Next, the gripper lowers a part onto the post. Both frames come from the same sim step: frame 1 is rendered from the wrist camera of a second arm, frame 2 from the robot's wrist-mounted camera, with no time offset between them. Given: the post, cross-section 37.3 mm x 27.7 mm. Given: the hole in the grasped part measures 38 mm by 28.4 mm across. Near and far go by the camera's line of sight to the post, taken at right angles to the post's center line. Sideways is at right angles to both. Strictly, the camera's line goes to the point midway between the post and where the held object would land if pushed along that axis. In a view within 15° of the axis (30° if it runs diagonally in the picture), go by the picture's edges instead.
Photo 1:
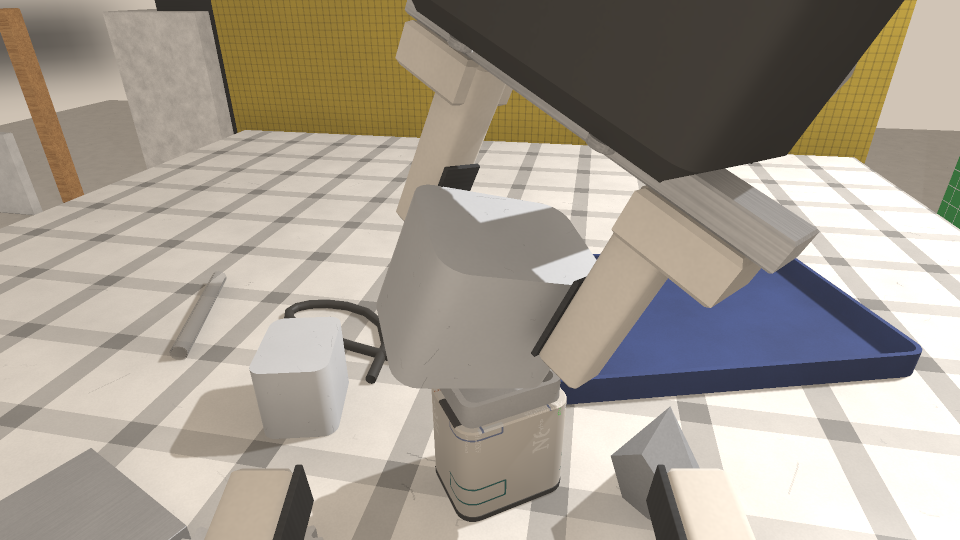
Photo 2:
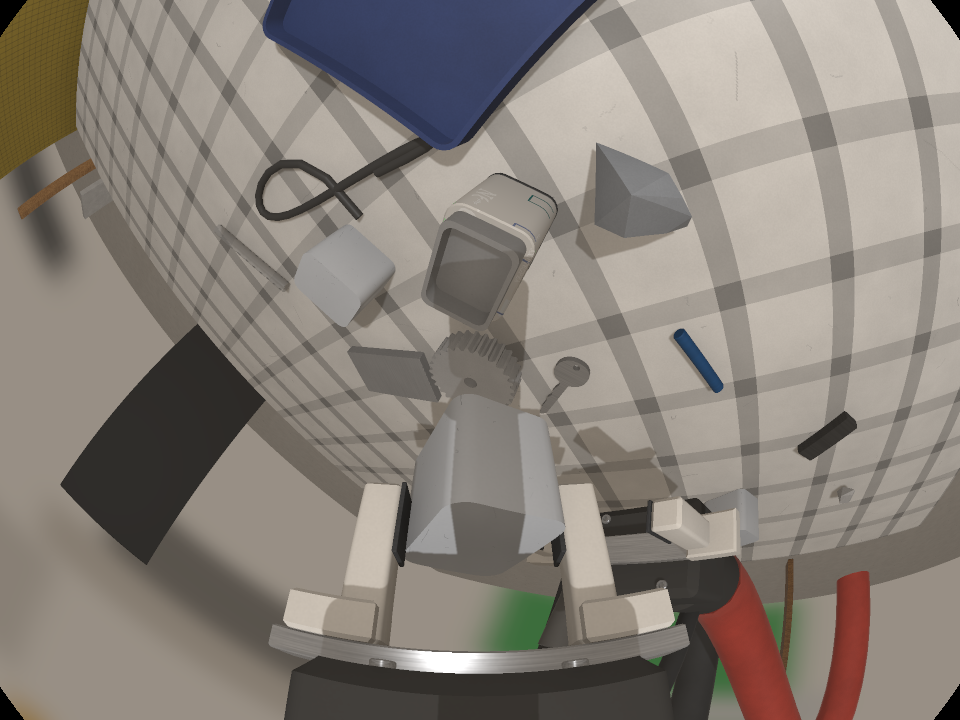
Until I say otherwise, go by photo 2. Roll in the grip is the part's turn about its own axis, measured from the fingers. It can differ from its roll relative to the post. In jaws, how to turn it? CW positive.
-26.0°
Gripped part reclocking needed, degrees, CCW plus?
+26.0°
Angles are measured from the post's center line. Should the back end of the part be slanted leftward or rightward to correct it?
It should be slanted leftward.
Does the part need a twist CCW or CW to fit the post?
It needs a 5.7° twist CCW.
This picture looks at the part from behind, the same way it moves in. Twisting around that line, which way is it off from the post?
Clockwise.
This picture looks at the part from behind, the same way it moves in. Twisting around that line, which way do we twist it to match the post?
Counterclockwise.
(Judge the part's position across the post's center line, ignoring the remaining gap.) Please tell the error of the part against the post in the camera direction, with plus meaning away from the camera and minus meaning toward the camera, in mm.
+25.0 mm
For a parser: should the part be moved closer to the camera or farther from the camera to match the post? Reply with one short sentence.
It should be moved closer to the camera.
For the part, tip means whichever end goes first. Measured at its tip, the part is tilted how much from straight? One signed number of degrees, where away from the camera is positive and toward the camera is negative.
+16.3°
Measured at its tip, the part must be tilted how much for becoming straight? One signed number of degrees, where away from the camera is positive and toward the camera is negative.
-16.3°
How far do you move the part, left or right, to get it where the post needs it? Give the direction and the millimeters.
30.4 mm left
